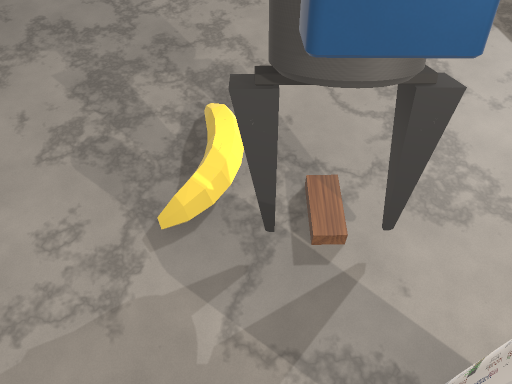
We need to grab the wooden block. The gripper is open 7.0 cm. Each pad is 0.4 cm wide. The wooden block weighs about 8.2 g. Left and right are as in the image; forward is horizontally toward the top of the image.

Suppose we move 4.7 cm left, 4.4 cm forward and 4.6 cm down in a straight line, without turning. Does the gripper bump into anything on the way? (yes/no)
yes
